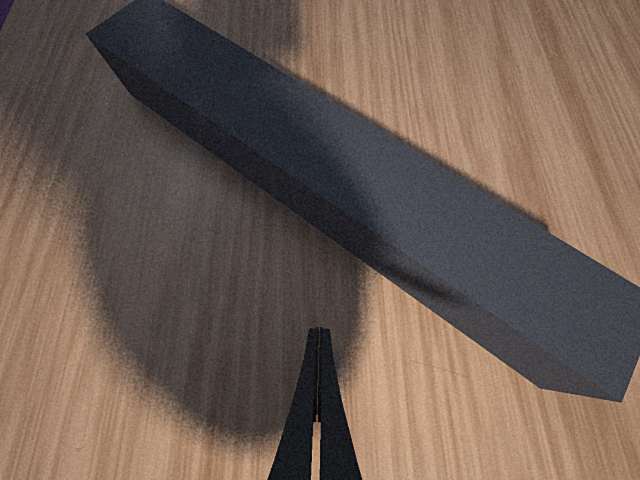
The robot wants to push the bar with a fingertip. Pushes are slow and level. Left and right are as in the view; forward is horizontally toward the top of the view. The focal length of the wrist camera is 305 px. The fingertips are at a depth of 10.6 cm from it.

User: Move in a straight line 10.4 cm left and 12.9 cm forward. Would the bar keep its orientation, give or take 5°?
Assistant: Yes.
